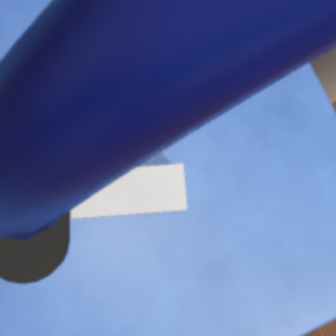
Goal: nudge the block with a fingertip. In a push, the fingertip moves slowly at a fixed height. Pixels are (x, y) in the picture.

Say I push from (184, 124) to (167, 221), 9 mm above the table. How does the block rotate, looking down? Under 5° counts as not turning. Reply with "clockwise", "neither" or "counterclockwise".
clockwise
